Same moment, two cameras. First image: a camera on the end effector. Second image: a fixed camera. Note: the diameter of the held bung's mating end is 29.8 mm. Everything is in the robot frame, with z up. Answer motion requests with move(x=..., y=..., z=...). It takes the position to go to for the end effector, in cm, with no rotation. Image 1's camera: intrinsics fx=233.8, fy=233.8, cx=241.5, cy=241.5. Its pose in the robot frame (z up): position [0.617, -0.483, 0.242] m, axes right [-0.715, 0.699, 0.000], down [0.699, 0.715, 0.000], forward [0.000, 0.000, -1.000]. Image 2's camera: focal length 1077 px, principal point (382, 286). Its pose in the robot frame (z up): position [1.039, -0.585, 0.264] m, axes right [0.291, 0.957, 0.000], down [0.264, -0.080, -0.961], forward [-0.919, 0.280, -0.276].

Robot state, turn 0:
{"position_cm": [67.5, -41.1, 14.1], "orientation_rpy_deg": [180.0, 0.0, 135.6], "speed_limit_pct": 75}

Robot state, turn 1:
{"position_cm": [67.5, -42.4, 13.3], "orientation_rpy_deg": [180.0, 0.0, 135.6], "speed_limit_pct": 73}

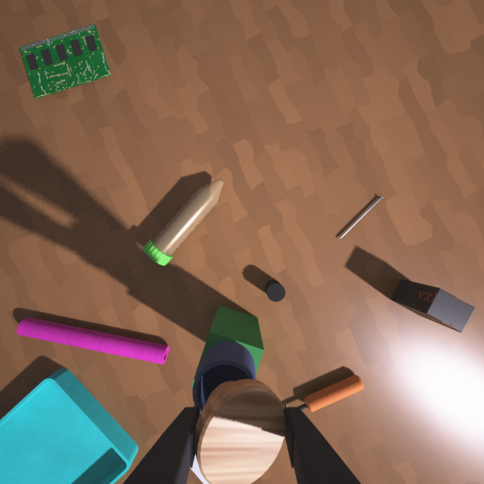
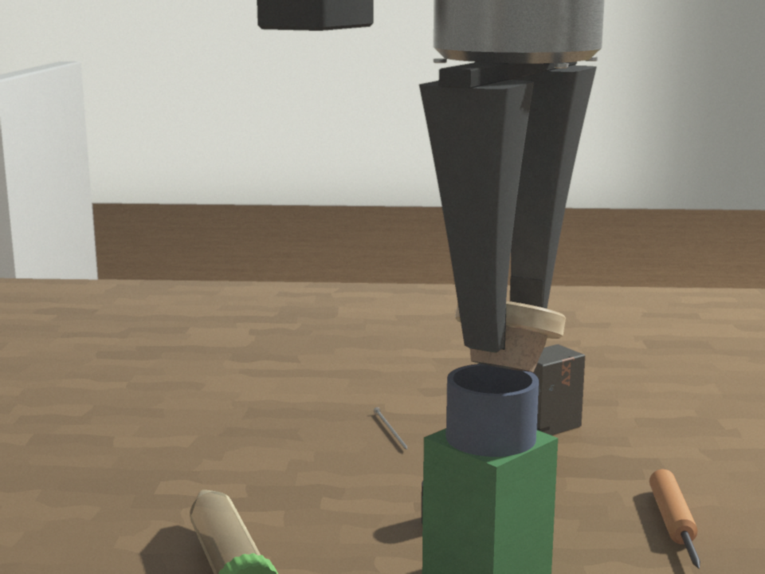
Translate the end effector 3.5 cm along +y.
move(x=67.5, y=-38.9, z=13.3)
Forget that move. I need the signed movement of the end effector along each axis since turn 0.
[0.0, -1.3, -0.8]
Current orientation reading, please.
[180.0, 0.0, 135.6]
